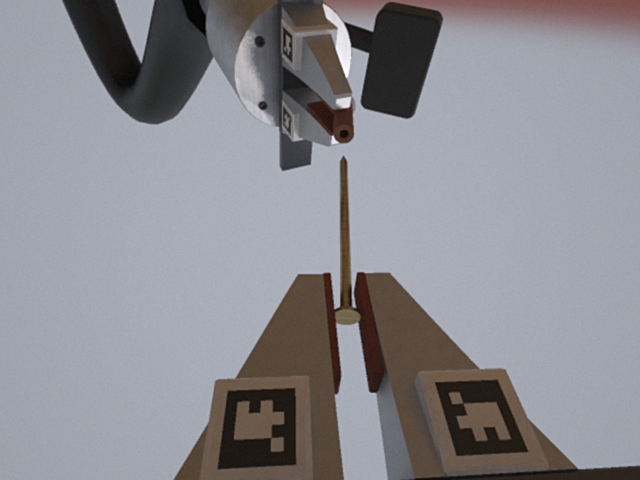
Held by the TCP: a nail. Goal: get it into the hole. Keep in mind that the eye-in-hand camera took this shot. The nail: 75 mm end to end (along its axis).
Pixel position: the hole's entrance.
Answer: (343, 134)
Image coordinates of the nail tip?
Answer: (343, 156)
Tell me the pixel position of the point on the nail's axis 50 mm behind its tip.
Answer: (345, 245)
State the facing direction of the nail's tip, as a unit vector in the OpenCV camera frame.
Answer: [0.04, -0.70, 0.71]
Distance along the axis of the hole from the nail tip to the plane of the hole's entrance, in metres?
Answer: 0.020 m
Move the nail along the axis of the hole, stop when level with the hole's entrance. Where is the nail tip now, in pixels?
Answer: (343, 131)
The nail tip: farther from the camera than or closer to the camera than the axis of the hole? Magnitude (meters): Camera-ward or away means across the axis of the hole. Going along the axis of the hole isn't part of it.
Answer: closer, 0.001 m
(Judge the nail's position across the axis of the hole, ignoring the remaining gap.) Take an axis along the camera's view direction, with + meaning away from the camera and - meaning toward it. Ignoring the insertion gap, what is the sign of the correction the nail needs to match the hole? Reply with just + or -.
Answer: +
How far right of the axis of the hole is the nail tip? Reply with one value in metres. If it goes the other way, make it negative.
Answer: 0.000
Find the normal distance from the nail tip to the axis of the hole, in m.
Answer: 0.001 m
